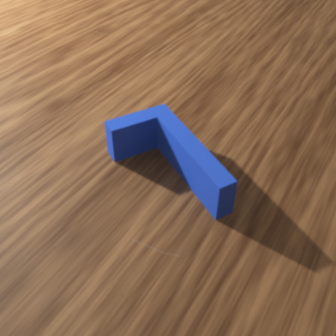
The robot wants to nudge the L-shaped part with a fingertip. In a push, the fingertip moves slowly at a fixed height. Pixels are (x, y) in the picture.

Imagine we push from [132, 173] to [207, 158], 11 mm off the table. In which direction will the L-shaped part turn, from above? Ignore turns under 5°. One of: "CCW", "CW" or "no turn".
CCW
